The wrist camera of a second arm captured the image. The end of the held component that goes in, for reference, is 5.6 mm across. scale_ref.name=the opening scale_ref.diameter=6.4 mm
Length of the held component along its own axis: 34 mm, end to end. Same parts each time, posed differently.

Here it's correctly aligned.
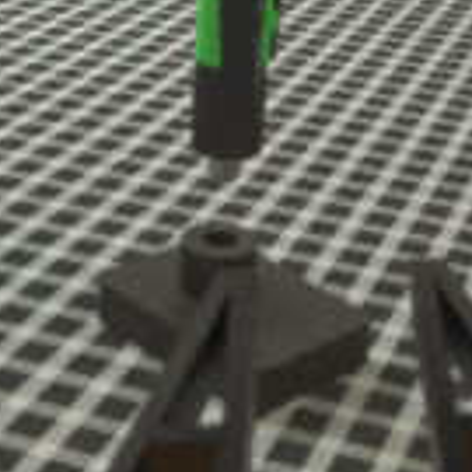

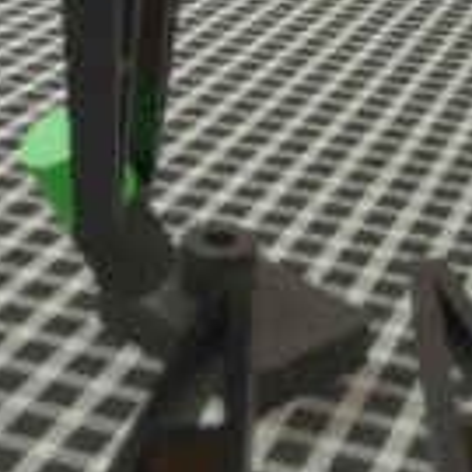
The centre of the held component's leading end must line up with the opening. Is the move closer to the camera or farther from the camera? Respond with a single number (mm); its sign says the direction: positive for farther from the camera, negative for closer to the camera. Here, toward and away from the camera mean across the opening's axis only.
25.4

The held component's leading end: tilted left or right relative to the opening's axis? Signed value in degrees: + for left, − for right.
-26

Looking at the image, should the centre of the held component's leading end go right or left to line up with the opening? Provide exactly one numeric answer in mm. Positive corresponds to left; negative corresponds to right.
-10.0
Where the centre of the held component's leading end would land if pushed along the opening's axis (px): x=154, y=308

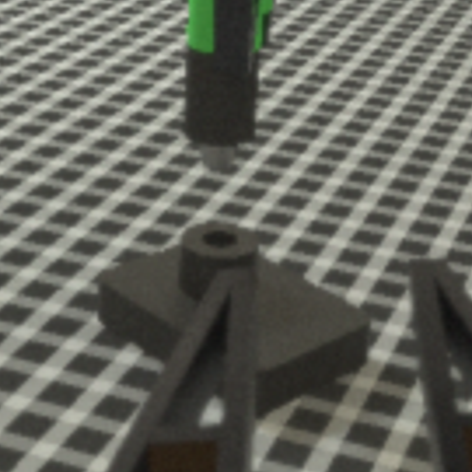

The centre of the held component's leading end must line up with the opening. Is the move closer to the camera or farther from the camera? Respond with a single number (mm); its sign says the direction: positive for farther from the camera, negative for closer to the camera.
0.3

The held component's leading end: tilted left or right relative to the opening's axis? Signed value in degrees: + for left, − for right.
0

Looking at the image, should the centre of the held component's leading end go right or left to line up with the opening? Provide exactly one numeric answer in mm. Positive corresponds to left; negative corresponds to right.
-1.3
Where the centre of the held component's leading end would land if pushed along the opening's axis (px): x=212, y=239
